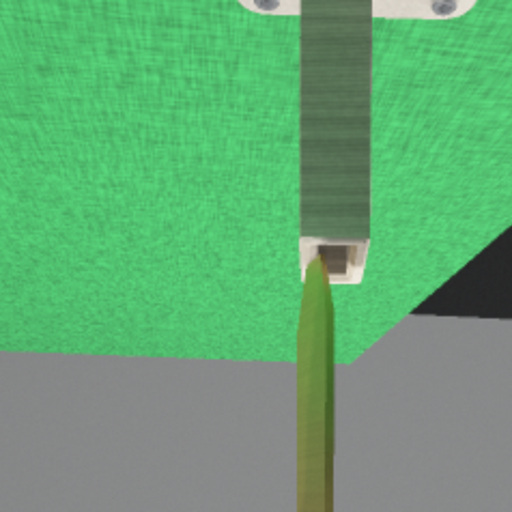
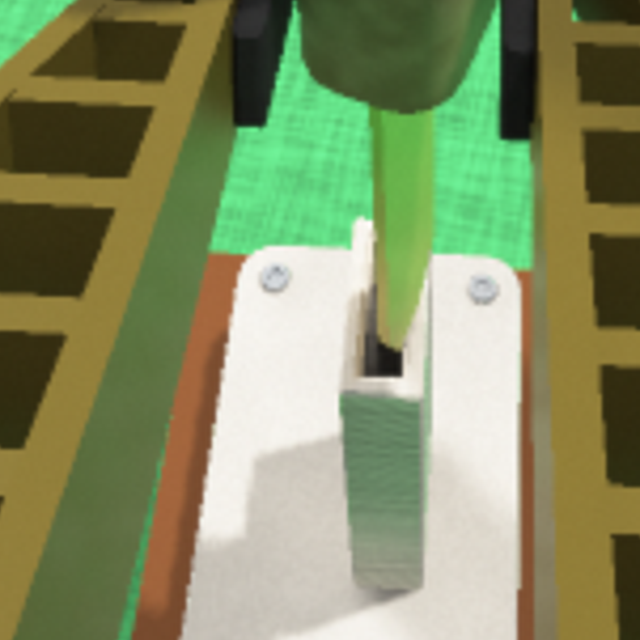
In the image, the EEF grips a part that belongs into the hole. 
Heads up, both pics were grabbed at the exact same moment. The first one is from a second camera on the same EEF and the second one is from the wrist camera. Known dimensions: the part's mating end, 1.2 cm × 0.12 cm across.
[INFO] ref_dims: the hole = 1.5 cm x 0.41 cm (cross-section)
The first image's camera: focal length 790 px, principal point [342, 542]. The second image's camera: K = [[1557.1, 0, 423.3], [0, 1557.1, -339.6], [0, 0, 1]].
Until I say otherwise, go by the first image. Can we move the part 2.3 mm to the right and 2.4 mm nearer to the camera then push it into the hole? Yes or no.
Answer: No. That move goes the wrong way. Roll the part 18° anticlockwise, as seen from its back end. Shift the part 2.3 mm to the right and 2.4 mm further from the camera. Then guide it straight in.
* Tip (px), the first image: [315, 260]
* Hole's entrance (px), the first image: [332, 264]
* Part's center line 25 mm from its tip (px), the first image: [314, 453]
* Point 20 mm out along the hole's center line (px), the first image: [331, 416]
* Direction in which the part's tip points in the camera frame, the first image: [0.01, -1.00, -0.06]
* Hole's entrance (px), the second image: [387, 303]
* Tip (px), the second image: [407, 325]
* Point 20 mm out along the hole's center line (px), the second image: [383, 202]
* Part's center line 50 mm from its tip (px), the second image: [402, 37]
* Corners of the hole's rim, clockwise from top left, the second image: [373, 237], [410, 239], [401, 374], [361, 372]
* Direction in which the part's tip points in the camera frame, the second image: [0.00, 0.76, 0.65]
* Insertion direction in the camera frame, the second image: [0.00, 0.76, 0.65]
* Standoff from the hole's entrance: 0.1 mm
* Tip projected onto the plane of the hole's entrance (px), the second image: [407, 326]
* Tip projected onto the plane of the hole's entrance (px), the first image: [315, 259]
